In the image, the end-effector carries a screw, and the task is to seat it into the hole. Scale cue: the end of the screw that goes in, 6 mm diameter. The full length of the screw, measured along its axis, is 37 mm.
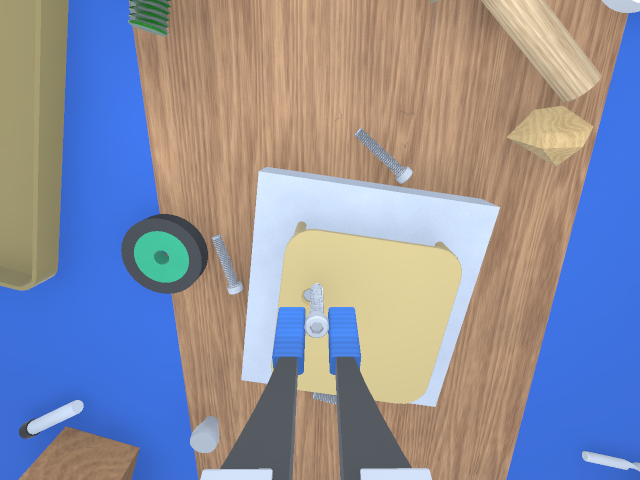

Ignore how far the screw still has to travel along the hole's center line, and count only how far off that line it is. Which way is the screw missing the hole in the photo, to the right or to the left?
It's missing it to the right.

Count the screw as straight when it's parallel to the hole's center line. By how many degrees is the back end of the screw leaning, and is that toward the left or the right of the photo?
1.8°, toward the right.

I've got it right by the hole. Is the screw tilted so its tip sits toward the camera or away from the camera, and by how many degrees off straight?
Tip away from the camera, 3.7°

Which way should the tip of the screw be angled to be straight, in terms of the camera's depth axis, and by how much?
Toward the camera, 3.7°

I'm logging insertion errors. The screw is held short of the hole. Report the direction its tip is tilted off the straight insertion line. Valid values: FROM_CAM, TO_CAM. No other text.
FROM_CAM

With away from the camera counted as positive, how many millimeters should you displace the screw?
5.1 mm

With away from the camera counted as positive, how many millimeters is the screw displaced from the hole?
-5.1 mm
